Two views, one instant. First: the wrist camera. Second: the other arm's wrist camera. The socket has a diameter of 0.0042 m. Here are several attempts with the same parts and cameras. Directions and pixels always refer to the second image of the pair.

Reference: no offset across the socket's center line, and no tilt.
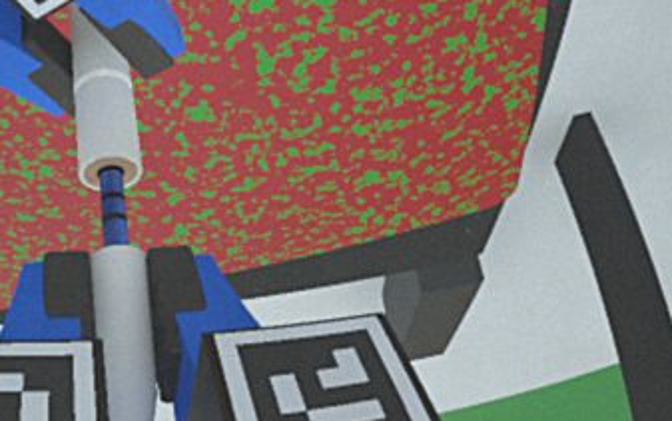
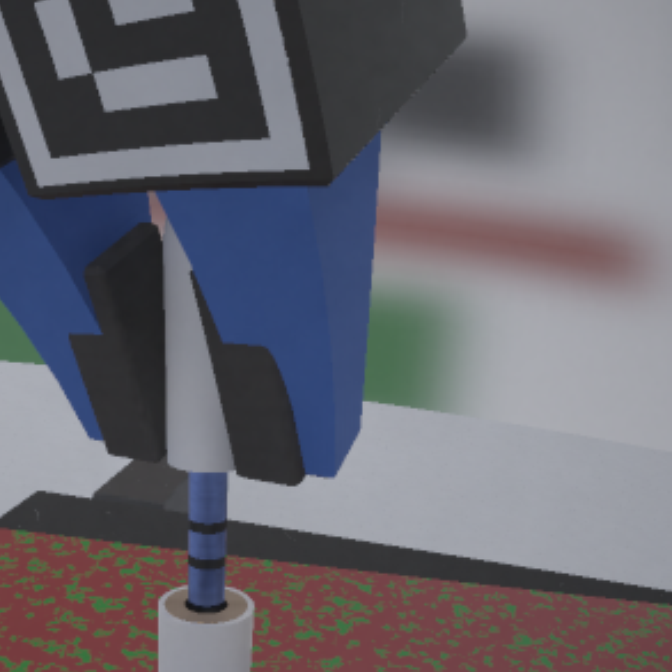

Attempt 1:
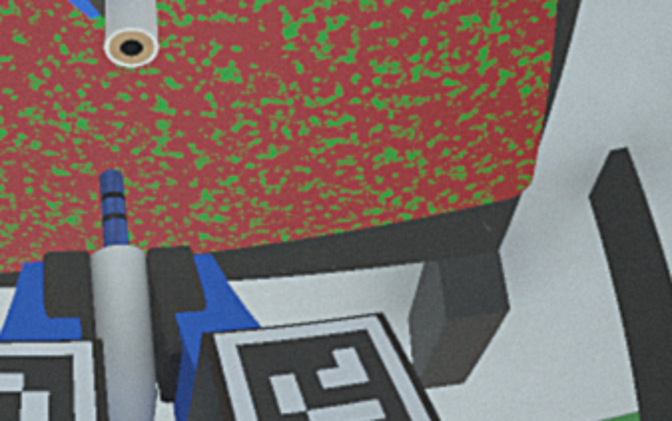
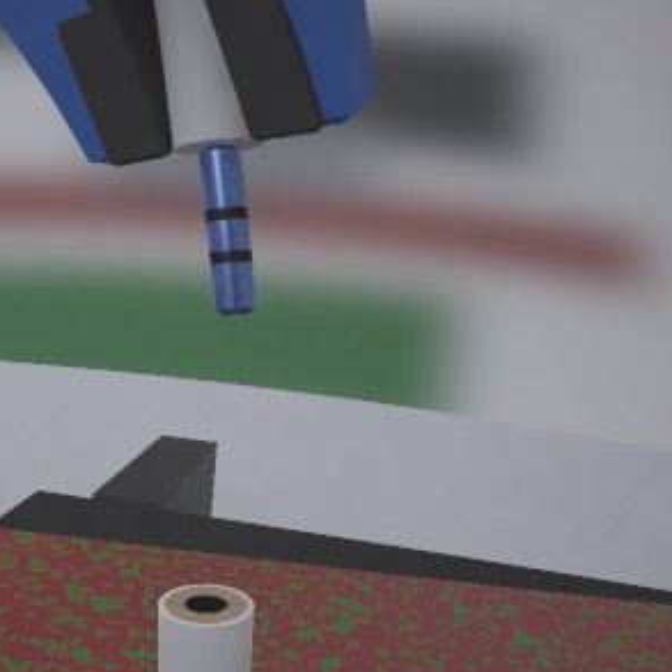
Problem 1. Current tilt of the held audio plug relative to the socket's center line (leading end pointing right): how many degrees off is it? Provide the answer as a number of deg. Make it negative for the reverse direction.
4.6

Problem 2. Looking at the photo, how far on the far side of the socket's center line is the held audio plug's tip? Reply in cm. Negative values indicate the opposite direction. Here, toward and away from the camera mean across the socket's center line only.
-0.2
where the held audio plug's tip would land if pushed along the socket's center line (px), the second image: [230, 615]

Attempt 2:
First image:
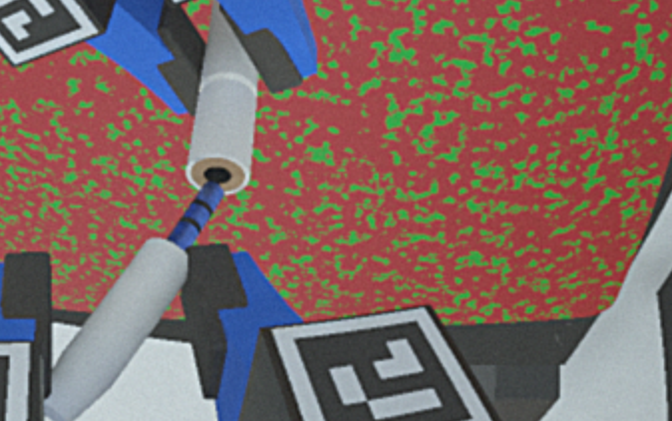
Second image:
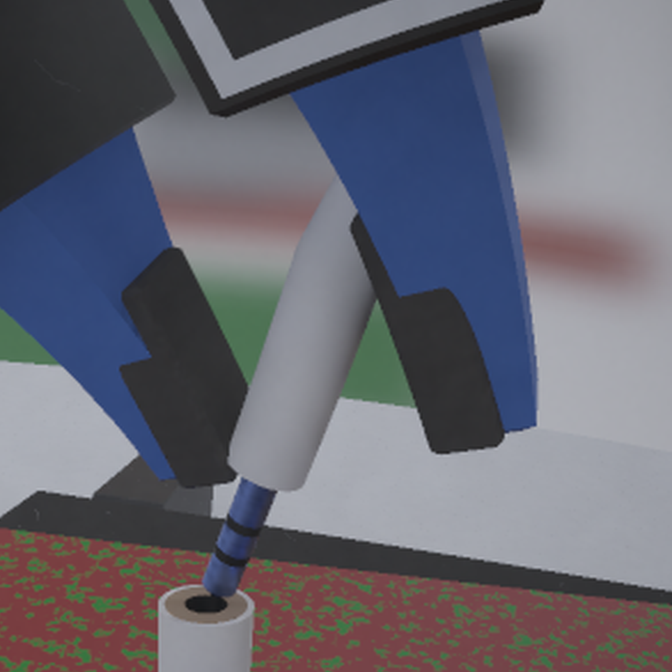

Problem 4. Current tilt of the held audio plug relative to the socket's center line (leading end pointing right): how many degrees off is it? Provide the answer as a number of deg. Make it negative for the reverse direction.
-16.7

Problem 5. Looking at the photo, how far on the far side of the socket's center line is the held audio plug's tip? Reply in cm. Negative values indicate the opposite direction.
0.2
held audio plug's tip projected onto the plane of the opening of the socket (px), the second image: [217, 595]

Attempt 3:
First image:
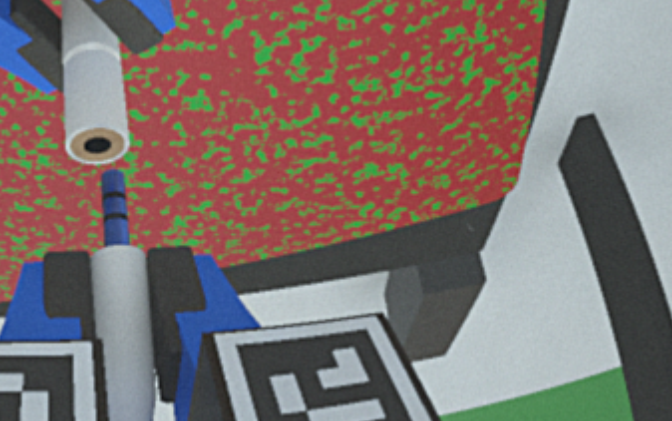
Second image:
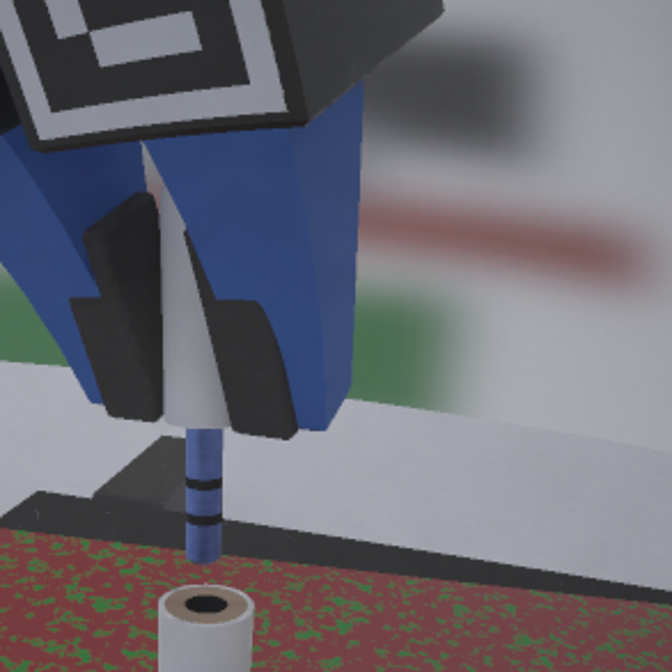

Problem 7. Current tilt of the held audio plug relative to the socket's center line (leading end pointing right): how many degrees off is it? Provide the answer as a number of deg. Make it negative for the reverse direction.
0.0

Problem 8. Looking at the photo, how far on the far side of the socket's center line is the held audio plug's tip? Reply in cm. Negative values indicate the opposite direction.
0.3
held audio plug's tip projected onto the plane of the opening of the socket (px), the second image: [202, 588]

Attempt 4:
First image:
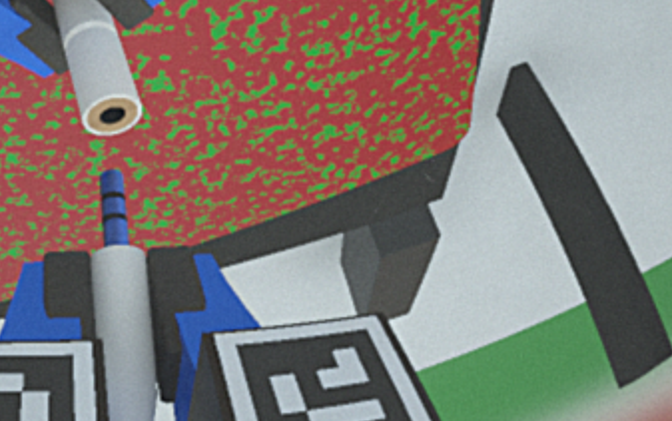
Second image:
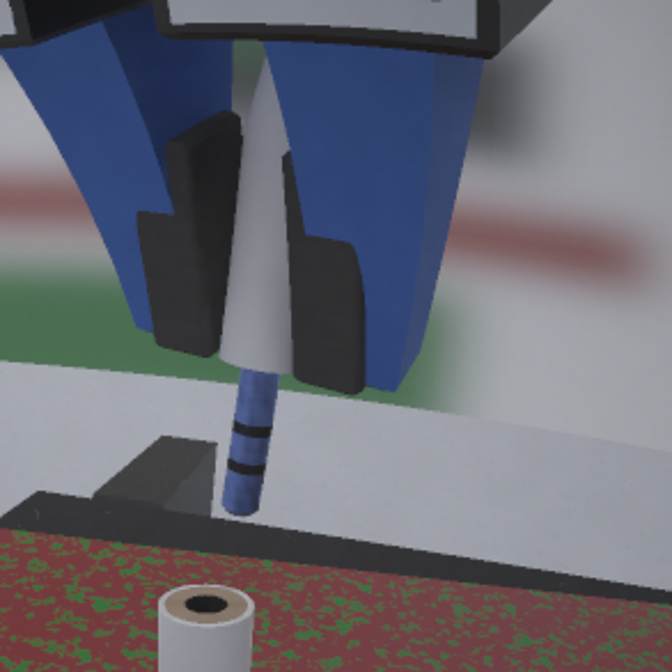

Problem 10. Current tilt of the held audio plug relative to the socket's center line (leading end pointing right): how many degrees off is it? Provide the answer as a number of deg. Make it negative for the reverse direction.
-7.2

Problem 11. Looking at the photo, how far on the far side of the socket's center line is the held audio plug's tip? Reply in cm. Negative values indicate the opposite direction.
0.1
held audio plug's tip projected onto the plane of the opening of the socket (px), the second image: [235, 601]
